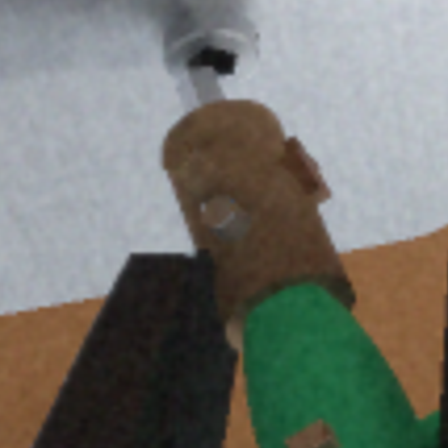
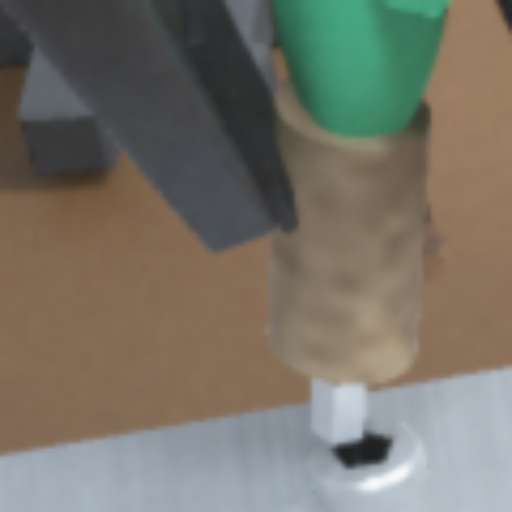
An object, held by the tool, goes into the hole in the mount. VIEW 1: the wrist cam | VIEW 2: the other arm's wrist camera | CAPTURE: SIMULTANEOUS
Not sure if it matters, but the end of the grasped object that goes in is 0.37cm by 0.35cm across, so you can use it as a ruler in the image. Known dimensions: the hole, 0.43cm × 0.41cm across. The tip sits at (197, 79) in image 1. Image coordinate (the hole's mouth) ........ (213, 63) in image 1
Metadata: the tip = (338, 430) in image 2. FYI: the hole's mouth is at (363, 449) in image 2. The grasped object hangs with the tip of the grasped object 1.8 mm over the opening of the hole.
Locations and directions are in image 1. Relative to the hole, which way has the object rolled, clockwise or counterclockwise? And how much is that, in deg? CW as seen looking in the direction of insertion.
Hard to tell from this view: somewhere between 8 degrees clockwise and 24 degrees counterclockwise. A closer look or another angle would help.
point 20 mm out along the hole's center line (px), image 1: (229, 252)
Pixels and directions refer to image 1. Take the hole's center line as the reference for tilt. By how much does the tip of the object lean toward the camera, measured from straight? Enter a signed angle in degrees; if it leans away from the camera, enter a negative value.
-2°
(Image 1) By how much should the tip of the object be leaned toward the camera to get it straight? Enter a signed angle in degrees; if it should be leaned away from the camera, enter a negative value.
2°
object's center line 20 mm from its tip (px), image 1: (268, 256)
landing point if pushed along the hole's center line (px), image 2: (343, 450)
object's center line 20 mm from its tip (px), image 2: (349, 183)
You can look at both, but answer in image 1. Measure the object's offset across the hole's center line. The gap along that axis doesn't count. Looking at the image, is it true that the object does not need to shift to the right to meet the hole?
No
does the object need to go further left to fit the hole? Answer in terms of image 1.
no
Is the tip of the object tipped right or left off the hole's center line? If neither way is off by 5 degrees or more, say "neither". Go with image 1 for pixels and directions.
left
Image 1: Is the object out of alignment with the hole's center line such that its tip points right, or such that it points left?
left
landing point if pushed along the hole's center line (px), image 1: (196, 63)
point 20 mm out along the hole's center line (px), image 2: (308, 210)
